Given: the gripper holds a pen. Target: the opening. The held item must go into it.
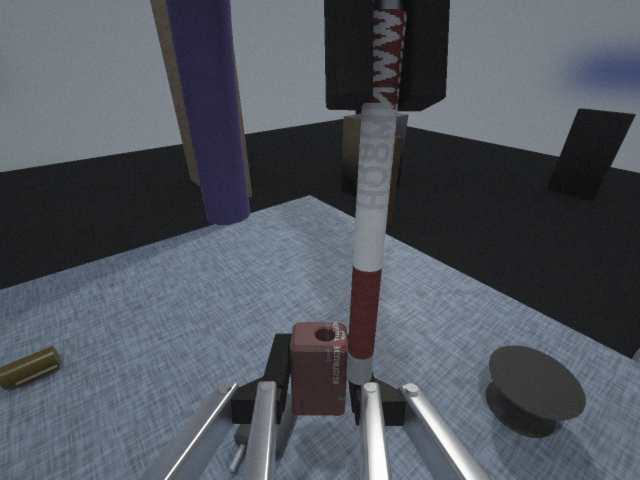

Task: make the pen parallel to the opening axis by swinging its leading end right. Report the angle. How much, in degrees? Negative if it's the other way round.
0
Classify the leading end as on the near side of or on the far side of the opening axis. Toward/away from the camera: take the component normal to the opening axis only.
near side
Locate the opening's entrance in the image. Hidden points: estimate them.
x=325, y=333
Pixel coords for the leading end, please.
x=358, y=377
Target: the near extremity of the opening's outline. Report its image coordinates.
x=324, y=340
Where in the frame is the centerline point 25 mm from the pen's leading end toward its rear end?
x=363, y=318
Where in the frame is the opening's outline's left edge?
x=315, y=332
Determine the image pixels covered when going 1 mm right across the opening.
2.2
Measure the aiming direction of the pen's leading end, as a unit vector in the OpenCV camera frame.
[-0.02, 0.92, 0.38]
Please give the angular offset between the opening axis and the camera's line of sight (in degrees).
52
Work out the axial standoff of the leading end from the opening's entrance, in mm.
5.5
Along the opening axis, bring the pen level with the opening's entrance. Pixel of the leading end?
x=357, y=388
